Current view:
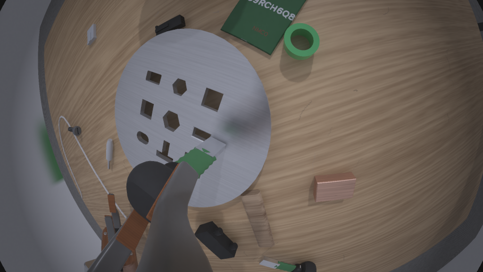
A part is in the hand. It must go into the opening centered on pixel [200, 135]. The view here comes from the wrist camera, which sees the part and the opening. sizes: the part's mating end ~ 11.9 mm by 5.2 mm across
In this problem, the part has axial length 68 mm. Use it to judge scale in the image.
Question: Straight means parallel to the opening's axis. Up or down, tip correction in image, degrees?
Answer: Down 2°
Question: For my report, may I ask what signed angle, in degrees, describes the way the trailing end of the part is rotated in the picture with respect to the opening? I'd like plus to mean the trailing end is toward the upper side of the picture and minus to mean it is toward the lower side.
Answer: -2°
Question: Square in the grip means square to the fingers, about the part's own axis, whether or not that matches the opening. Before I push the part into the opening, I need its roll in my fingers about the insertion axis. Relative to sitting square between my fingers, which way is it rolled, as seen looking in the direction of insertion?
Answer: Counterclockwise
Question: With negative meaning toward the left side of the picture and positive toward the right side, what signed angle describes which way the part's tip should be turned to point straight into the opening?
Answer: -4°
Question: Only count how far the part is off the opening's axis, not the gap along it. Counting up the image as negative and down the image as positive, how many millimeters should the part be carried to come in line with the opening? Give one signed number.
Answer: -4.6 mm
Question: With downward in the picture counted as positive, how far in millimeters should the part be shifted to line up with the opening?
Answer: -4.6 mm
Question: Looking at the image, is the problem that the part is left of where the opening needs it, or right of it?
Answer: It's right of it.
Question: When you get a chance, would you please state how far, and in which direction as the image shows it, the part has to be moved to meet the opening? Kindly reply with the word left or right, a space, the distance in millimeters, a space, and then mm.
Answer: left 12.7 mm
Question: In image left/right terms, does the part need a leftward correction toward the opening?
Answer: Yes
